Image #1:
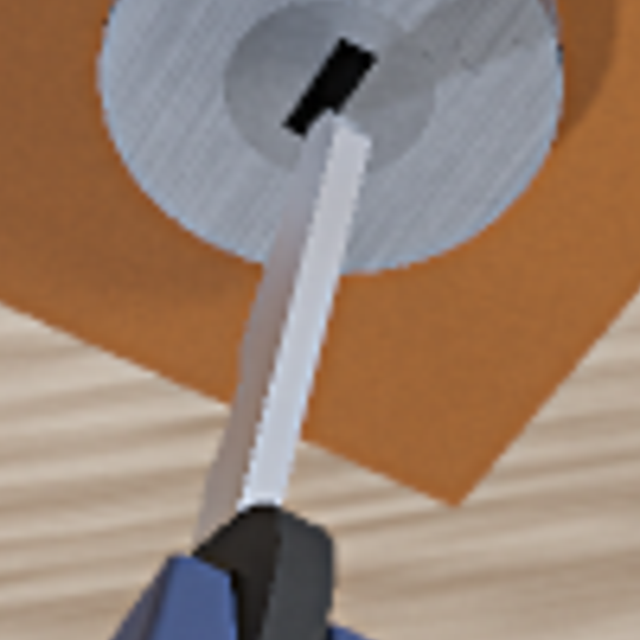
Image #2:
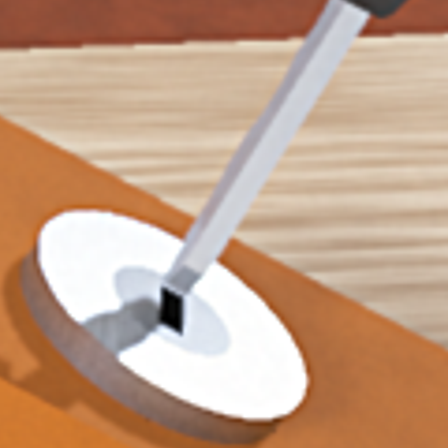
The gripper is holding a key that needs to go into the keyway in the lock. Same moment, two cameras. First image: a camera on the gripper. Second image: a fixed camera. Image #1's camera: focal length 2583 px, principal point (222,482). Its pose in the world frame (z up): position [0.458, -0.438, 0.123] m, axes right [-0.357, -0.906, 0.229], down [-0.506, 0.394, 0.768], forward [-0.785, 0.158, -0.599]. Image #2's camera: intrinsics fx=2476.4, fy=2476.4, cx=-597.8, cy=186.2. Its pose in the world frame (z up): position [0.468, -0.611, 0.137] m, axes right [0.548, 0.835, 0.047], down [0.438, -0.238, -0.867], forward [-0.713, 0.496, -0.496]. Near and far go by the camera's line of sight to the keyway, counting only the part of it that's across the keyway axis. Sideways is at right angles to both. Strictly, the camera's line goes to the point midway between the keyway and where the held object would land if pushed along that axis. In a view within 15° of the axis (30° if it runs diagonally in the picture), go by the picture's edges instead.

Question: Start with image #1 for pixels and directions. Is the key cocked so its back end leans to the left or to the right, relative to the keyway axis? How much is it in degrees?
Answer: left, 8°

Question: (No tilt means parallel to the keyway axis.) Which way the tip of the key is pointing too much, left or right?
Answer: It points too much to the right.

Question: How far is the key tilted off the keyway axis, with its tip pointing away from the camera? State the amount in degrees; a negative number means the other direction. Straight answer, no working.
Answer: -16

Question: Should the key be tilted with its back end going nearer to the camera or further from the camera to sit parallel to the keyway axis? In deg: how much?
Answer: nearer, 16°

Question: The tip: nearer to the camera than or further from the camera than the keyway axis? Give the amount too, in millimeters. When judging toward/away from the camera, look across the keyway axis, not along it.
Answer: further, 1 mm

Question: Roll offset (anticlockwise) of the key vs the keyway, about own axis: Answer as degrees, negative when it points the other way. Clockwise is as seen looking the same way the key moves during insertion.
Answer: -2

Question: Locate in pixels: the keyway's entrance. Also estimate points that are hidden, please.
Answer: (329,91)

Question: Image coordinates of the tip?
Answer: (334,125)

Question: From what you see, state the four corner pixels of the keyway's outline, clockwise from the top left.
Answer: (341,37), (378,55), (318,143), (281,126)

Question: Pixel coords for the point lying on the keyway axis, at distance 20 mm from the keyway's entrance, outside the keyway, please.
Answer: (312,286)

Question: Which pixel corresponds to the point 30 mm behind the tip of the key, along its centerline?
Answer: (232,523)

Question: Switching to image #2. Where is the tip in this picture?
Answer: (173,287)

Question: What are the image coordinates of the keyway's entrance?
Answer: (171,310)

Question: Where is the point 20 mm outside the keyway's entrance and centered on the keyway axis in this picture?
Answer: (285,158)

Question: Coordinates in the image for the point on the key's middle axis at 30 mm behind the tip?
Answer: (337,24)

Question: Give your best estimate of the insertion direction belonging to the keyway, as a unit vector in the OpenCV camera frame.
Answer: [-0.37, 0.75, 0.54]

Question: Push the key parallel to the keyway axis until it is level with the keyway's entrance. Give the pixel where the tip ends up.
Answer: (163,301)

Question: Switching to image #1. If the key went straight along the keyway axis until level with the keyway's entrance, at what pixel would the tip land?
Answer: (336,108)

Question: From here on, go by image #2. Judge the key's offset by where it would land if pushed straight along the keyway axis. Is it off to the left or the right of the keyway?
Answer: left

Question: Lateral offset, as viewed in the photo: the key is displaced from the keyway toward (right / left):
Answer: Left
